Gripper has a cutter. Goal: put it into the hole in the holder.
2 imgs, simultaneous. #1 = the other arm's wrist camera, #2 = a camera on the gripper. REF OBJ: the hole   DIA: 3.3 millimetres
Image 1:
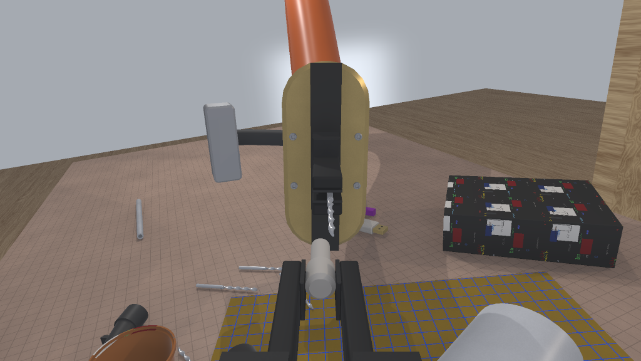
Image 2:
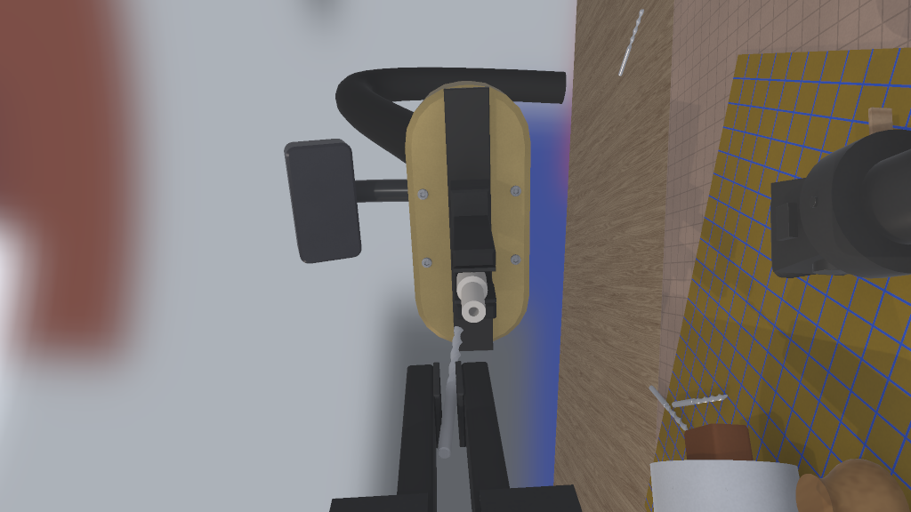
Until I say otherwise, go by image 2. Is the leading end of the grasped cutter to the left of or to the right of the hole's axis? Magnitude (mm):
Left, 5.0 mm
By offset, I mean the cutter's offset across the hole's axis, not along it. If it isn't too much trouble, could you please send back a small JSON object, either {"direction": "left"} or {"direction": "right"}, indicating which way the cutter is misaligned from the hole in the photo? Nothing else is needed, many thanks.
{"direction": "left"}
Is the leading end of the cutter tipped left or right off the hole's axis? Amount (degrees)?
Right, 3°
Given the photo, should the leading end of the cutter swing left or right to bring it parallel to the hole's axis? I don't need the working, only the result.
Left
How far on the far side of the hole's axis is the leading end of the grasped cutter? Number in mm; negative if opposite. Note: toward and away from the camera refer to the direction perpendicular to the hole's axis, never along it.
4.8
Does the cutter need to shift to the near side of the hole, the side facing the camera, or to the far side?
near
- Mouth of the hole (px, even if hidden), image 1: (320, 246)
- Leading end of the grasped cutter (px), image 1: (332, 233)
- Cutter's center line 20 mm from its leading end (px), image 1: (330, 211)
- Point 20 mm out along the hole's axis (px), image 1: (320, 225)
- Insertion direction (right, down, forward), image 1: [0.00, 0.33, -0.94]
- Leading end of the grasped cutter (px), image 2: (458, 328)
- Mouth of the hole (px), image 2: (473, 311)
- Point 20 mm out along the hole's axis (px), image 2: (475, 342)
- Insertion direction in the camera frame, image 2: [0.00, -0.34, 0.94]
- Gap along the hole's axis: 1.9 mm
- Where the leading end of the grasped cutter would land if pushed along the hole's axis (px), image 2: (458, 325)
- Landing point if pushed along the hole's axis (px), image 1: (332, 235)
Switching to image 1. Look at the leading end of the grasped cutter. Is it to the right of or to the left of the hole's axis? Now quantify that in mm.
Right, 5.0 mm
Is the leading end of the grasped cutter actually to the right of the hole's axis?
Yes
